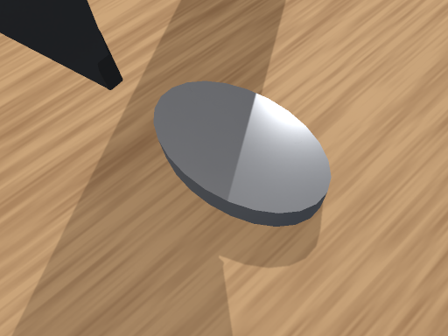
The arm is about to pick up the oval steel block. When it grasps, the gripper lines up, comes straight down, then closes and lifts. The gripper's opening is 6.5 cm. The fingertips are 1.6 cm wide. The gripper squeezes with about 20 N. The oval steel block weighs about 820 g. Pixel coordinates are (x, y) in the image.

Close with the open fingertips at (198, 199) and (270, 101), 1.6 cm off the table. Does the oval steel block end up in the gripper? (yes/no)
yes
